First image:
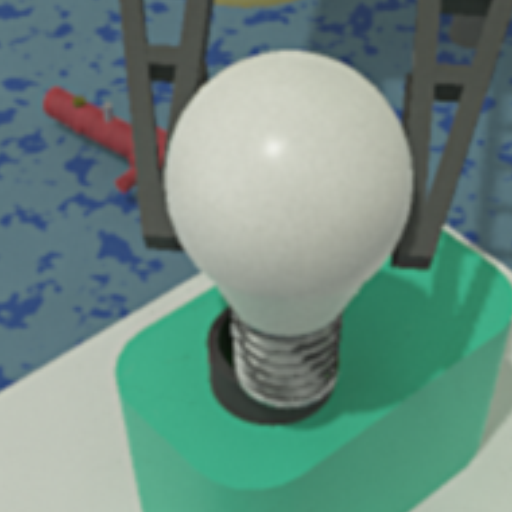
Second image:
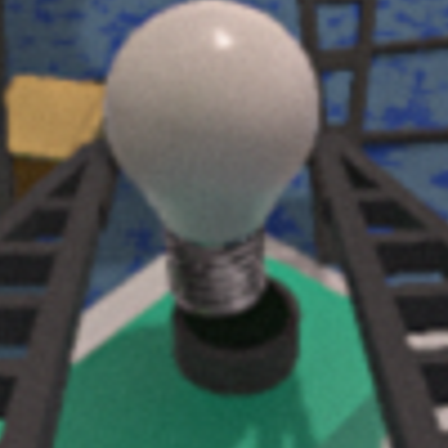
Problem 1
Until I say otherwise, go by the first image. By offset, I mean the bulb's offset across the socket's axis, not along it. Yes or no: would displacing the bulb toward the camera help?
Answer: No
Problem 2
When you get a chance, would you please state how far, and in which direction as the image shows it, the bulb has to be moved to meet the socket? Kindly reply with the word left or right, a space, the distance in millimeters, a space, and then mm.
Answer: left 2.5 mm
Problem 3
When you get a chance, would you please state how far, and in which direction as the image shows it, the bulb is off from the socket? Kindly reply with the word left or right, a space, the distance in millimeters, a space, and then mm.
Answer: right 2.5 mm
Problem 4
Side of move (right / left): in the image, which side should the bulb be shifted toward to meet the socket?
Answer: Left
